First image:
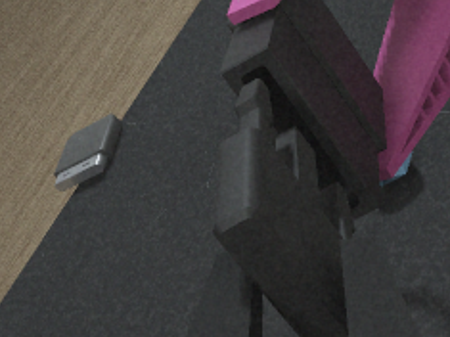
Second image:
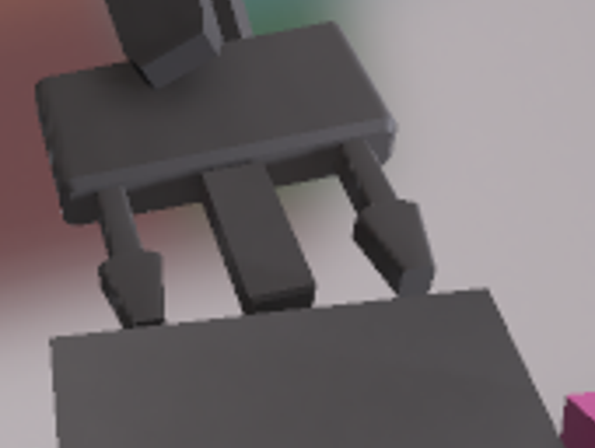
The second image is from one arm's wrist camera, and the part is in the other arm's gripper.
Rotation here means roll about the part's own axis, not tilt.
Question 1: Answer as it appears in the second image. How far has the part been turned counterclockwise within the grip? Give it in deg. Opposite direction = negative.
-26

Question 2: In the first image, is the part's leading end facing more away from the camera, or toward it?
Away

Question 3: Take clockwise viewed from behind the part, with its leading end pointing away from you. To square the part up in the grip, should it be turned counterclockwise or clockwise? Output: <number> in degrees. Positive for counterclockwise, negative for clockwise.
-26
